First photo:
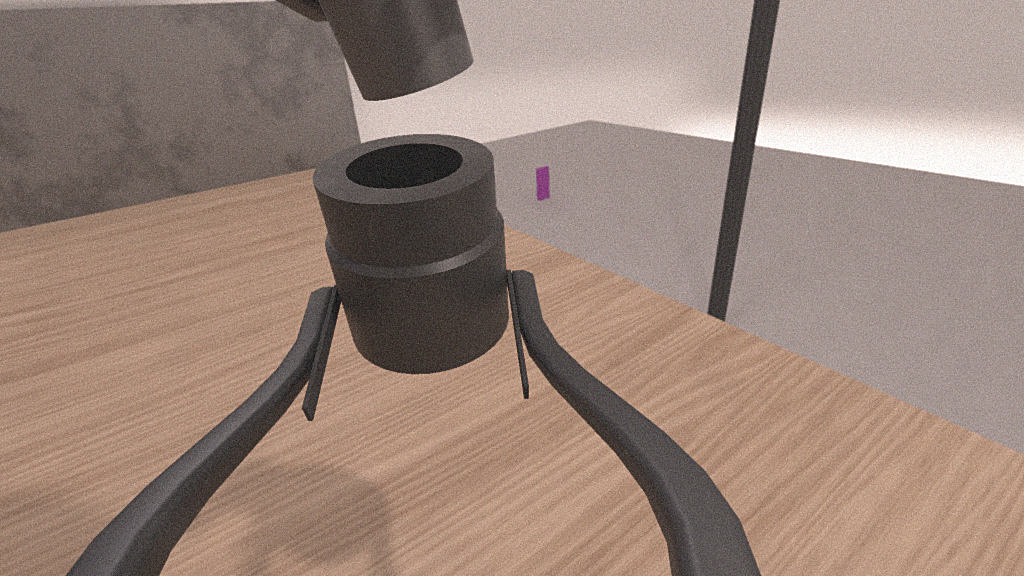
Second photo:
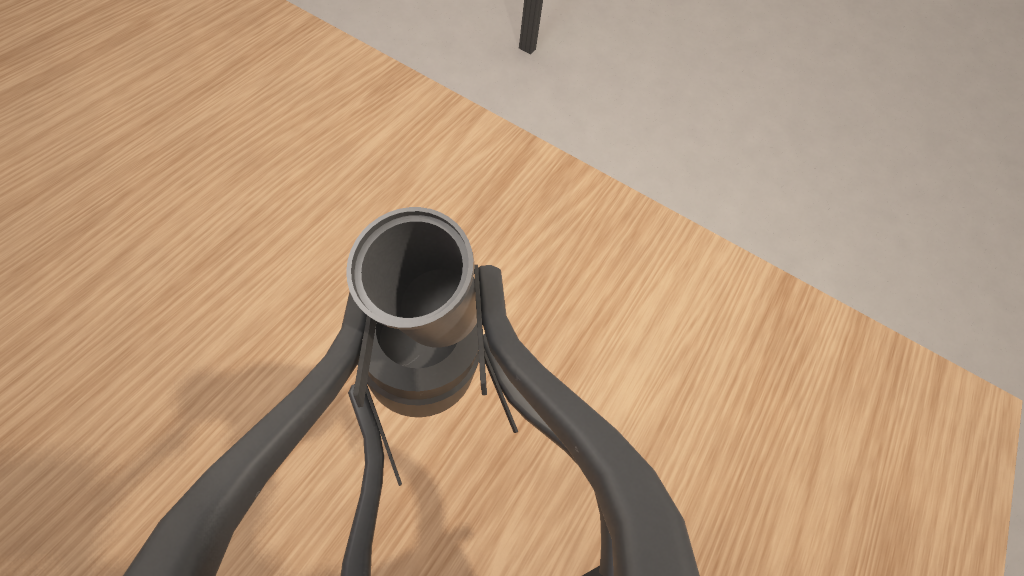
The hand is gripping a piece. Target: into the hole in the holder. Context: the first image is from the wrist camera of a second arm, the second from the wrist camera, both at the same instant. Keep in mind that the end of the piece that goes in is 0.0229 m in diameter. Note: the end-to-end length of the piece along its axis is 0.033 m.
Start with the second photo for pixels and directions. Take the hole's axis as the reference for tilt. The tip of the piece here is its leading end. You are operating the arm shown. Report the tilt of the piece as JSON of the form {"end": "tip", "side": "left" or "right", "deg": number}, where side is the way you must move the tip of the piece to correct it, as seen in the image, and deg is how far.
{"end": "tip", "side": "left", "deg": 12}
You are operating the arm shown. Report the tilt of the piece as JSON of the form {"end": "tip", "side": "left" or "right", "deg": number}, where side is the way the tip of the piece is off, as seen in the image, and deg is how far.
{"end": "tip", "side": "right", "deg": 12}
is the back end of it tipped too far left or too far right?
left
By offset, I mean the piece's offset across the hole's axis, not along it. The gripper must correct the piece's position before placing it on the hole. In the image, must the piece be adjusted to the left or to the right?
To the left
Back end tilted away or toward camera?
toward
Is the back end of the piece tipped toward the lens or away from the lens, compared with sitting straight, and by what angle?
Toward the lens, 4°
